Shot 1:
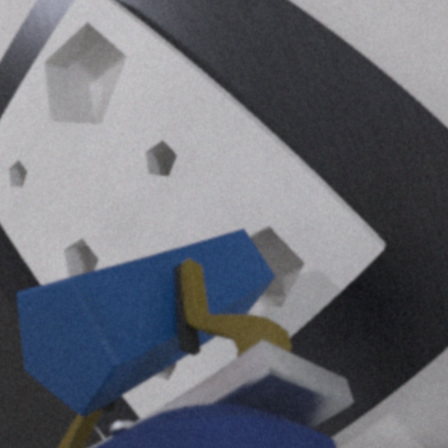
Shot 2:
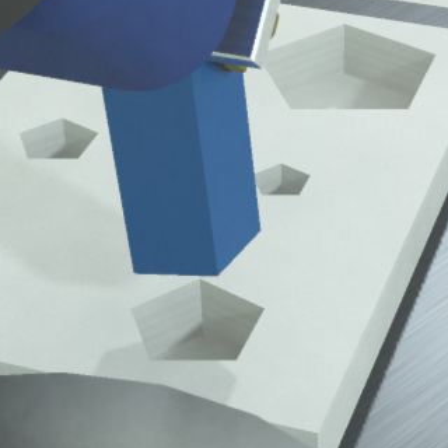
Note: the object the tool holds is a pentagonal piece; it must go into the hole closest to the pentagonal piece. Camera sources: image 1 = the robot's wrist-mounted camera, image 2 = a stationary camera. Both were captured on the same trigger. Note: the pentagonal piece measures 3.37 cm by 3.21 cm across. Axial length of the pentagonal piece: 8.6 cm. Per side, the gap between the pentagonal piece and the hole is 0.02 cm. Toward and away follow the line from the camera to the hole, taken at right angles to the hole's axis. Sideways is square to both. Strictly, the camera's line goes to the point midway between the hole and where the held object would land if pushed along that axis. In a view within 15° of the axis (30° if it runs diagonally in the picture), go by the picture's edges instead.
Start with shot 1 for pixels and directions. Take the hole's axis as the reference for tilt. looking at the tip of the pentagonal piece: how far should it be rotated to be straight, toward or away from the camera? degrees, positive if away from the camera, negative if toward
+6°
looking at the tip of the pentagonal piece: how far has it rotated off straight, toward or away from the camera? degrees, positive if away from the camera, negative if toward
-6°
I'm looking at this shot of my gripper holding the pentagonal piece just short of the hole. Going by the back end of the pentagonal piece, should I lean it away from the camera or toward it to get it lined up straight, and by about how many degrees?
Toward the camera, 6°
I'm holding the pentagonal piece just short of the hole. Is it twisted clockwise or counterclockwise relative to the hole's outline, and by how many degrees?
Clockwise, 10 degrees.
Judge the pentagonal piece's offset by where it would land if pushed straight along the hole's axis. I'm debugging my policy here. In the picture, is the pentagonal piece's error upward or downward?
Upward
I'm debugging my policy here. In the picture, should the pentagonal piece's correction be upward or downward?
Downward
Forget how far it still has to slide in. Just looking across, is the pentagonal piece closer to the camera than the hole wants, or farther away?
farther away
